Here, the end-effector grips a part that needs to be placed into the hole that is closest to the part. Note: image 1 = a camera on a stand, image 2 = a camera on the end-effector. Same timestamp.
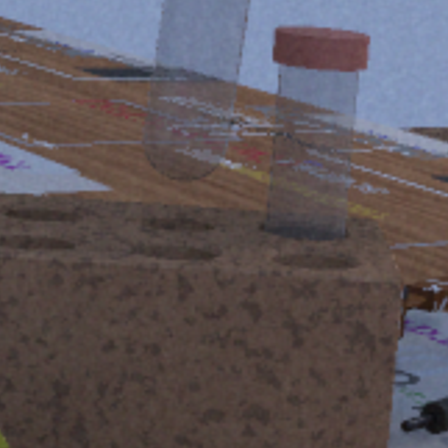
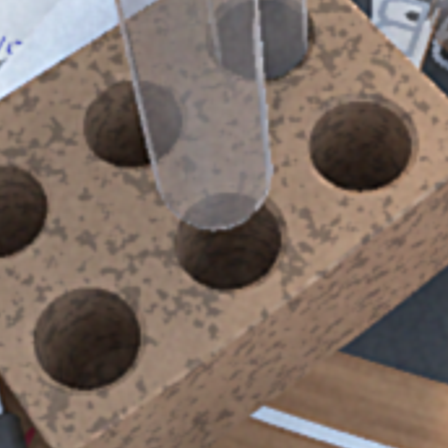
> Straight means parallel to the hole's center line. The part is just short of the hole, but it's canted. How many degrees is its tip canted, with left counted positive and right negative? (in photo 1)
+4°
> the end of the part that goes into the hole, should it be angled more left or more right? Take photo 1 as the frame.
right
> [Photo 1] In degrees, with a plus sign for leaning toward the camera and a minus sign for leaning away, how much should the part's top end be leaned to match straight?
+5°
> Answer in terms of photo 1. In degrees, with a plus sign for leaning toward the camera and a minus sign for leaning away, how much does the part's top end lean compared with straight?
-5°
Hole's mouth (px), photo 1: (174, 249)
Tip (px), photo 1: (179, 180)
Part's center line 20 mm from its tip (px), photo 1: (191, 103)
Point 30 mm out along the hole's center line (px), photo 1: (183, 134)
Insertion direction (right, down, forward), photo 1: [-0.09, 0.99, 0.11]
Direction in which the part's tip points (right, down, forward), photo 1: [-0.15, 0.99, 0.01]
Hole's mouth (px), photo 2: (226, 237)
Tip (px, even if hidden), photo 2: (218, 201)
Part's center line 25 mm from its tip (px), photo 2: (206, 126)
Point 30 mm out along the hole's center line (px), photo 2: (213, 174)
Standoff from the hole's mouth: 18.1 mm
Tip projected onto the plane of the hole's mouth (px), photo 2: (226, 238)
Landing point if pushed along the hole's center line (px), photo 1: (173, 249)
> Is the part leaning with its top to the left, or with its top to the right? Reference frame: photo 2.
Top to the right
